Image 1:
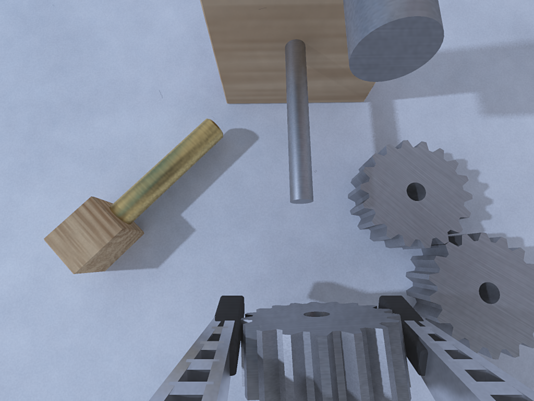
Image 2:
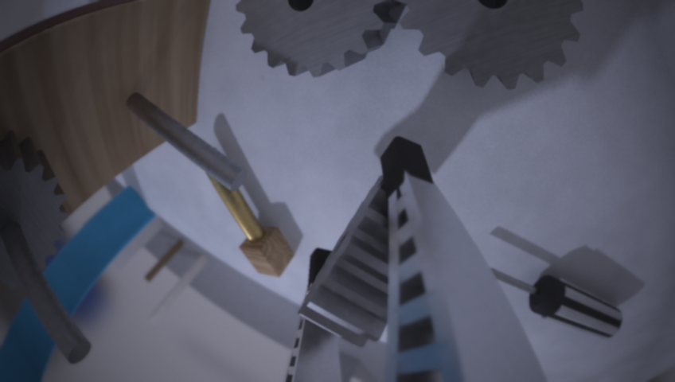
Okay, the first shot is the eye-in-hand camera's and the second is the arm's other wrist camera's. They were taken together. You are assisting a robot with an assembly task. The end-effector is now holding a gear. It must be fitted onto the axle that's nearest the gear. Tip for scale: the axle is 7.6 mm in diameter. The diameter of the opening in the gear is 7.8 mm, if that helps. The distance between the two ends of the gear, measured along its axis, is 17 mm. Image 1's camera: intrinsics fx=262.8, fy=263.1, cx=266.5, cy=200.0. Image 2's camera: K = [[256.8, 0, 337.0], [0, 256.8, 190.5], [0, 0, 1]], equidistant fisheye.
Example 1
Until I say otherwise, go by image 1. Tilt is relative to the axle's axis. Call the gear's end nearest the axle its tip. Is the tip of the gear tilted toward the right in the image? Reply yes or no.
no
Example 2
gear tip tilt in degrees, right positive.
-2
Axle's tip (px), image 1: [301, 201]
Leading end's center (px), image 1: [316, 314]
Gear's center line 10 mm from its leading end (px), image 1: [319, 351]
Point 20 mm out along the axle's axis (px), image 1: [304, 264]
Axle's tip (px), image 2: [239, 180]
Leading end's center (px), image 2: [341, 241]
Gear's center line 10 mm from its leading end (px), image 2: [372, 260]
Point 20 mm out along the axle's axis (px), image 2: [294, 218]
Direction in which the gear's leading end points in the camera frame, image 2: [-0.85, -0.52, 0.06]
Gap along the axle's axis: 34.4 mm
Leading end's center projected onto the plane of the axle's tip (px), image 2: [239, 174]
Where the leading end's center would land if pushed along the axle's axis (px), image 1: [310, 201]
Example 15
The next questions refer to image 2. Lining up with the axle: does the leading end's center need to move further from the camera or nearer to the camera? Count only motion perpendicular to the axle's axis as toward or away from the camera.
Further
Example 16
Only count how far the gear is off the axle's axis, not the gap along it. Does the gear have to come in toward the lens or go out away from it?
out
